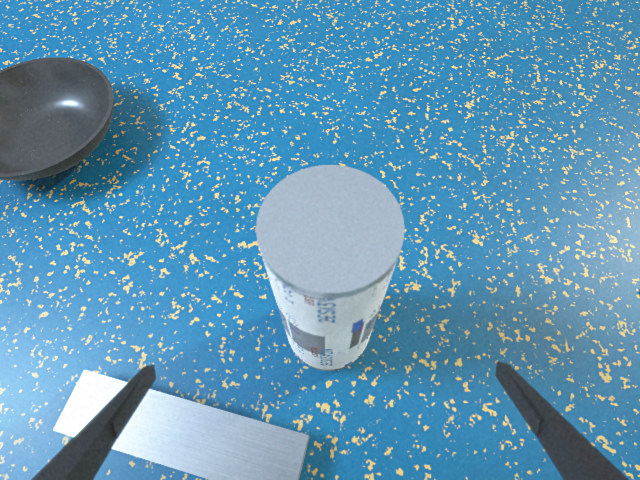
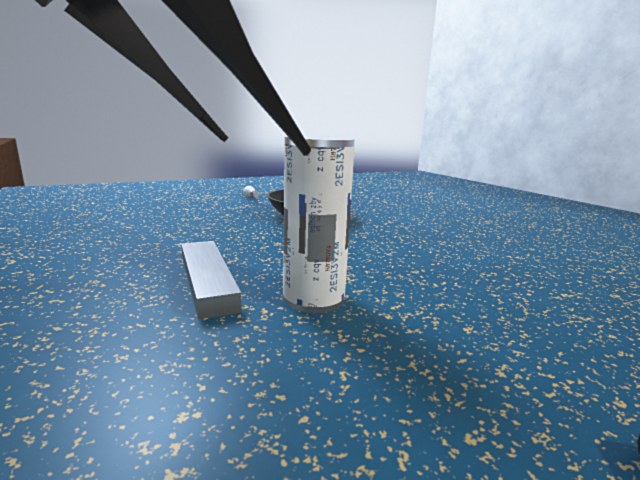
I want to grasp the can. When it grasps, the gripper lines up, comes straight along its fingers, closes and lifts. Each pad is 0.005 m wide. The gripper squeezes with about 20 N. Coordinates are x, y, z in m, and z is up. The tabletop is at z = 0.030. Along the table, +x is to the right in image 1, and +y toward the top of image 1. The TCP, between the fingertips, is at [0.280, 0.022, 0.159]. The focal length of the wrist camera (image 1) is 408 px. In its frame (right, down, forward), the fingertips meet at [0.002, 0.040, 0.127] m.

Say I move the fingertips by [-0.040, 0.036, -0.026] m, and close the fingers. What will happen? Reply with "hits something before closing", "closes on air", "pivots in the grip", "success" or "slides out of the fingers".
hits something before closing
